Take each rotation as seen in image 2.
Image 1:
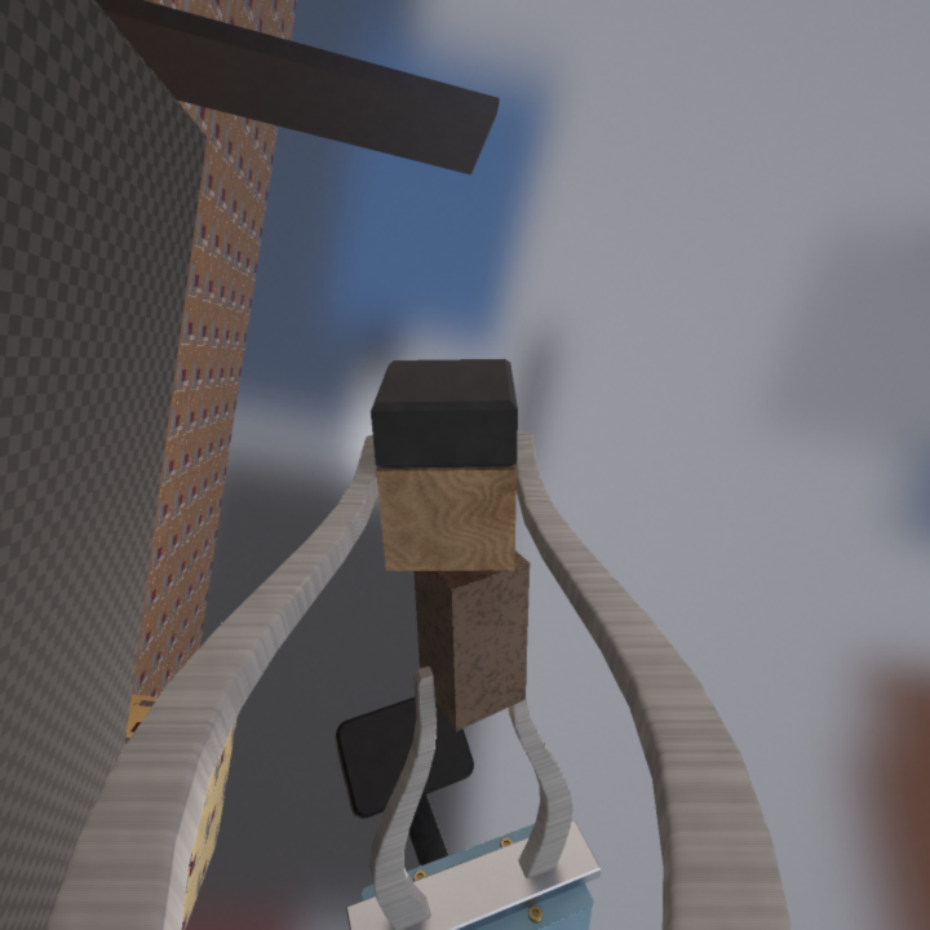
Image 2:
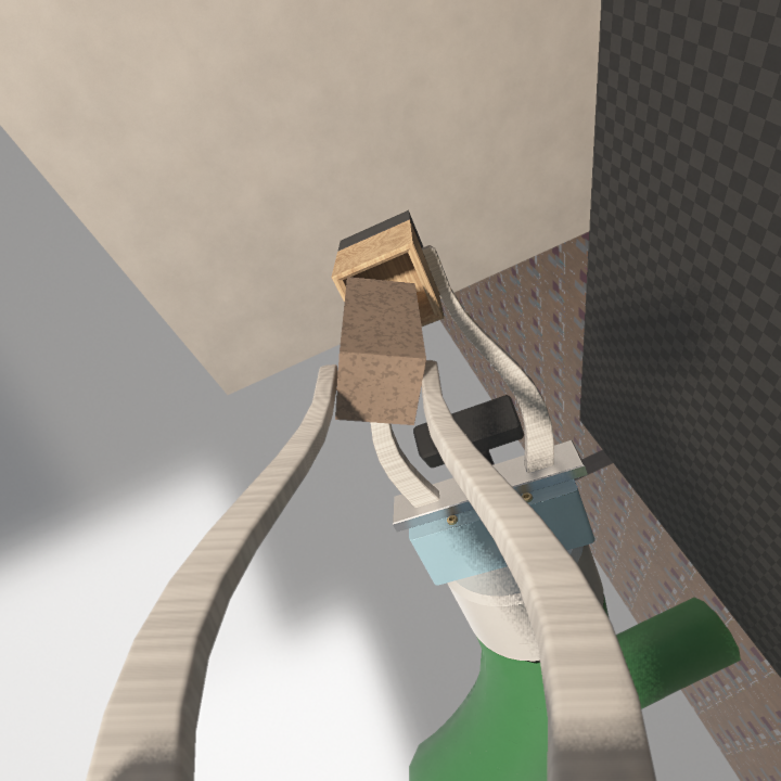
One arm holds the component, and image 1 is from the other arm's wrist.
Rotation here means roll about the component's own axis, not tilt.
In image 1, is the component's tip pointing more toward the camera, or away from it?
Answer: toward
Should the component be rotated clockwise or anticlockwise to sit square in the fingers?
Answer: anticlockwise
